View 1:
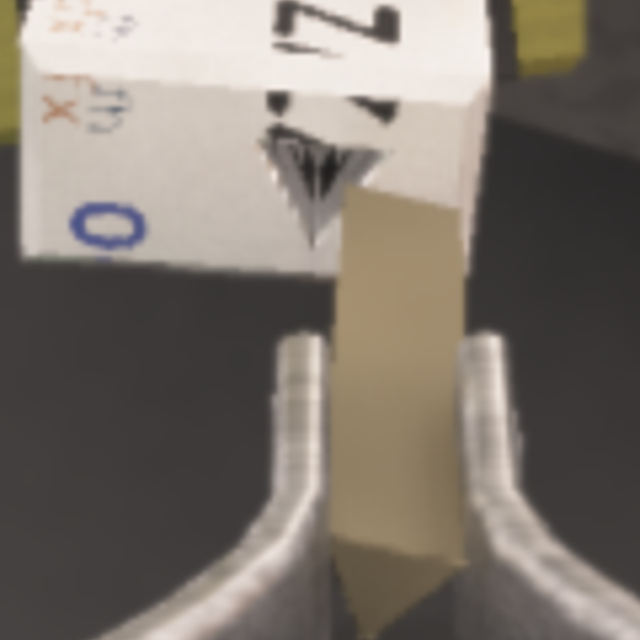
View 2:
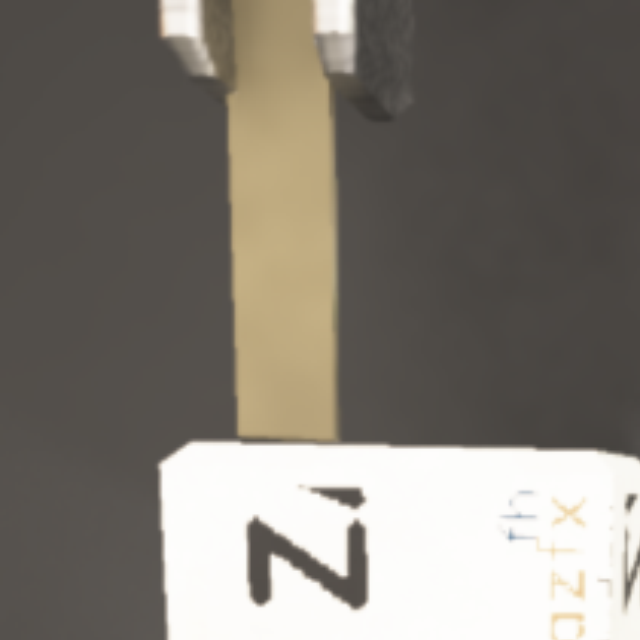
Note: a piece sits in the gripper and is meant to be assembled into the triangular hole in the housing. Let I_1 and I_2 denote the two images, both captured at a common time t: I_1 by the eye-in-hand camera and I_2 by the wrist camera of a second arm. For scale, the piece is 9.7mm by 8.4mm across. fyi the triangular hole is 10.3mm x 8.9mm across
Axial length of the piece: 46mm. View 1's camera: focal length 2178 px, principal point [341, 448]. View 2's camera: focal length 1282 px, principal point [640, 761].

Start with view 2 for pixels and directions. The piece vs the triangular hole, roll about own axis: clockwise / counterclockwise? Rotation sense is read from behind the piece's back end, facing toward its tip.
Clockwise

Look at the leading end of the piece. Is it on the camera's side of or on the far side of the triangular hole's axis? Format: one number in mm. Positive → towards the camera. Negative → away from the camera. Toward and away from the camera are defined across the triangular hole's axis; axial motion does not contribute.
-5.3

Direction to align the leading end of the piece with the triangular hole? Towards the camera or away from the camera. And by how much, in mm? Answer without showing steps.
5.3 mm towards
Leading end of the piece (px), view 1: [394, 224]
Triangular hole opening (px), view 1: [319, 180]
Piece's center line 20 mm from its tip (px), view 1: [390, 360]
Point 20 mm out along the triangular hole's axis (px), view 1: [313, 320]
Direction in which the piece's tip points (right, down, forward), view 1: [0.03, -0.58, 0.81]
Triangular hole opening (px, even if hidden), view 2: [358, 449]
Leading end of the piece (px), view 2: [304, 440]
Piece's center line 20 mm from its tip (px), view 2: [299, 195]
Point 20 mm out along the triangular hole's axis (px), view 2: [353, 197]
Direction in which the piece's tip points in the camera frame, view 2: [-0.04, 0.97, 0.24]
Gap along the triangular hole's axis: 0.8 mm
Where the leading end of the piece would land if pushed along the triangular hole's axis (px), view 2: [304, 449]
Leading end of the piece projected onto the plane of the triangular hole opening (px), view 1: [394, 219]
